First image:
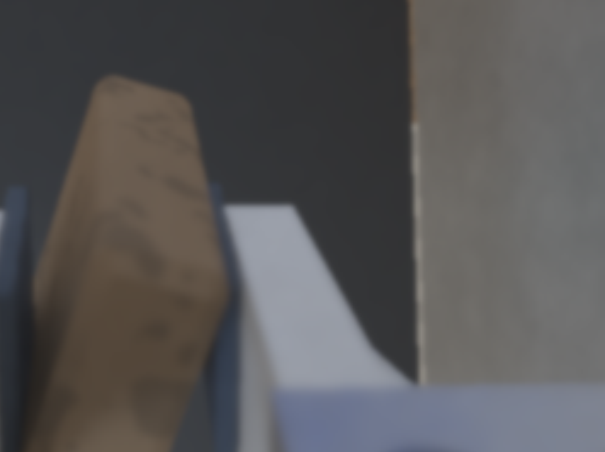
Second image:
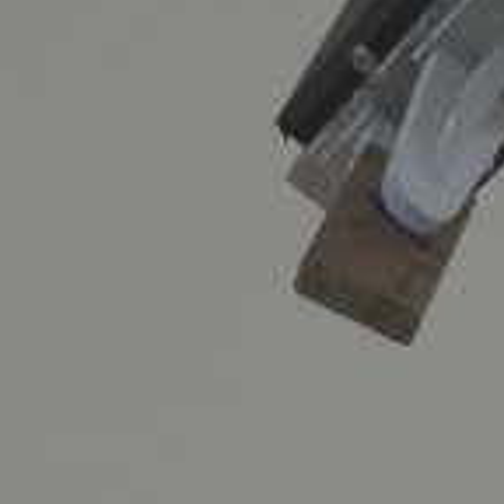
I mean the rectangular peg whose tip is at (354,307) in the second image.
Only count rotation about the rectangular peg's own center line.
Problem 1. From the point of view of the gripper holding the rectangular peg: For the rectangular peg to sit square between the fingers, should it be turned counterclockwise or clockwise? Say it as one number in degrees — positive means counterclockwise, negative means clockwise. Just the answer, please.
18.2
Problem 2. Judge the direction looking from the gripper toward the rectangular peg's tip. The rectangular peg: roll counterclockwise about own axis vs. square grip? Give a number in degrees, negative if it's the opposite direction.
-18.2
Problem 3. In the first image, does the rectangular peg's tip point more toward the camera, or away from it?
Away
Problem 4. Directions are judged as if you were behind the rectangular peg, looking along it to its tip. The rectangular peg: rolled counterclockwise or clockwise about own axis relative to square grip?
Clockwise
